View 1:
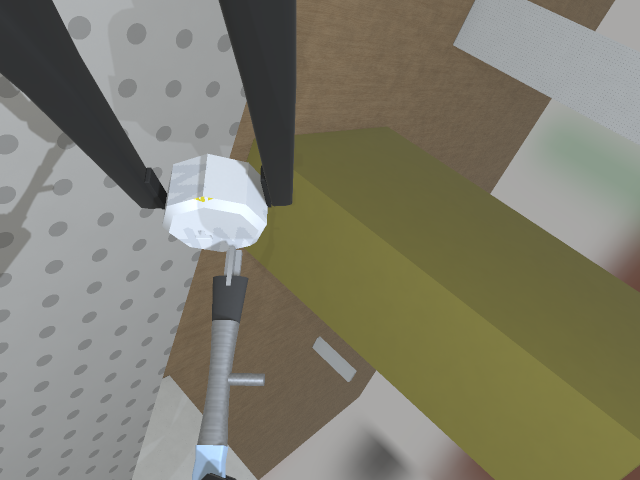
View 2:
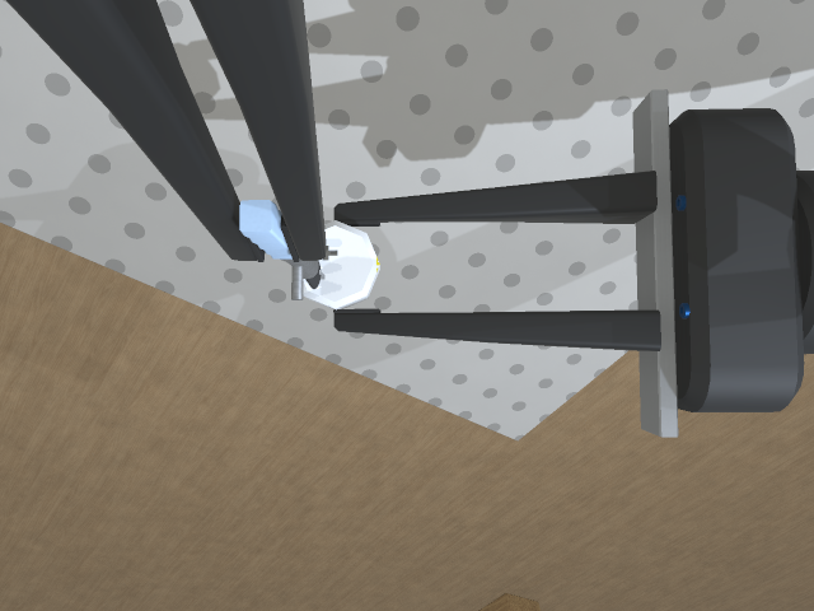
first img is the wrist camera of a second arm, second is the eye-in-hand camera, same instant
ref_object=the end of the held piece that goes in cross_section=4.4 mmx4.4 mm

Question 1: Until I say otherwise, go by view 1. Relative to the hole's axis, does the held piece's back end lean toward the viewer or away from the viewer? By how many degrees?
Away, 3 degrees
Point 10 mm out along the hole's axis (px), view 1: [198, 266]
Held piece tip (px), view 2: [318, 277]
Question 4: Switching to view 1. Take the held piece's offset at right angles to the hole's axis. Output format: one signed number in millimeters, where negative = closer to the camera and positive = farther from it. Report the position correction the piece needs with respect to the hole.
-1.3
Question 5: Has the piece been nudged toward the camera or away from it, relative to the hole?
Away from it
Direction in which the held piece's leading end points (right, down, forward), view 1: [0.02, -0.90, 0.43]
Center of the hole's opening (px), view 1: [202, 234]
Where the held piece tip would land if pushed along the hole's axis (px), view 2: [319, 278]
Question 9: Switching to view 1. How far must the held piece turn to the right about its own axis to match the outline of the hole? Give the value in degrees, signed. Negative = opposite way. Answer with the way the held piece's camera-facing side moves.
0
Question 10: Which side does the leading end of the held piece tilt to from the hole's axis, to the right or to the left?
Right
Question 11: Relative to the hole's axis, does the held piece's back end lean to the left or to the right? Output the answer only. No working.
Left
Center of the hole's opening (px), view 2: [329, 252]
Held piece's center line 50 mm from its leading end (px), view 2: [288, 247]
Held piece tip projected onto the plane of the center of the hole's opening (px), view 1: [234, 239]
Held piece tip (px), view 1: [233, 249]
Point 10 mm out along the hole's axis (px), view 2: [327, 248]
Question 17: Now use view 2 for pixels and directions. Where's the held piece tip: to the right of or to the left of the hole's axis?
Left
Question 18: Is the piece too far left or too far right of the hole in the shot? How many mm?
Left, 3.4 mm
